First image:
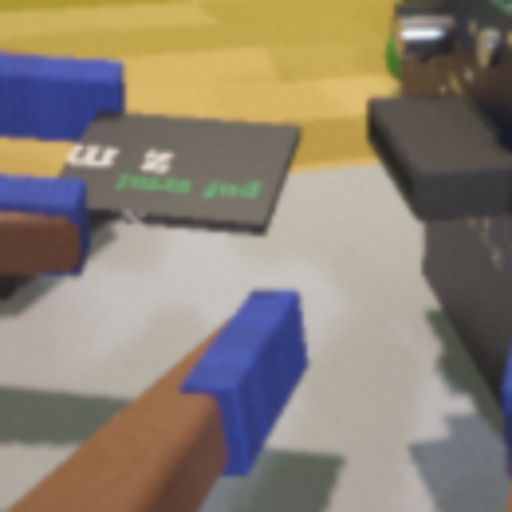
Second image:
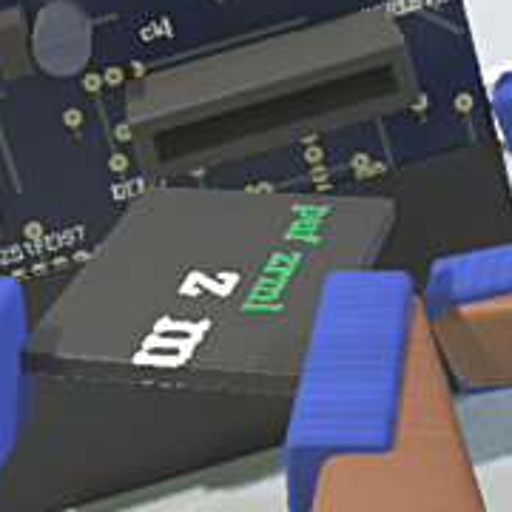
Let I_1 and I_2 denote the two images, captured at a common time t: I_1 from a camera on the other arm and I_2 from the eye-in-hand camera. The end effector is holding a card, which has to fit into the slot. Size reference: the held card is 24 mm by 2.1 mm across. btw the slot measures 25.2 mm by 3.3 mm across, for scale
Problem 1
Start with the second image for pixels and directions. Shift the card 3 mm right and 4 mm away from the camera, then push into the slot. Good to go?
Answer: No. That move goes the wrong way. Swing the card's tail end 22° right, pivoting on its leading end. Roll it 12° counterclockwise, as seen from its tail end. Shift the card 3 mm right and 4 mm towards the camera. Then push it straight in.
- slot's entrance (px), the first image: [389, 156]
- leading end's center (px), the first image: [284, 178]
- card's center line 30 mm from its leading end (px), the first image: [83, 160]
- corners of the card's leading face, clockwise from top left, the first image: [301, 125], [302, 137], [266, 236], [265, 224]
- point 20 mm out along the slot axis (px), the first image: [245, 166]
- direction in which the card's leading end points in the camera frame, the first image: [1.00, 0.08, -0.03]
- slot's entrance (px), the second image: [275, 113]
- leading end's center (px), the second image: [269, 201]
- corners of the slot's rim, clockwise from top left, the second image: [150, 134], [391, 62], [400, 92], [159, 164]
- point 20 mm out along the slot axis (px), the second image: [296, 180]
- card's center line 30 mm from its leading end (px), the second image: [166, 361]
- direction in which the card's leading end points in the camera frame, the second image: [0.26, -0.36, 0.90]
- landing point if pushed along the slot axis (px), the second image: [256, 153]
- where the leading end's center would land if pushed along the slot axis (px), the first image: [383, 170]
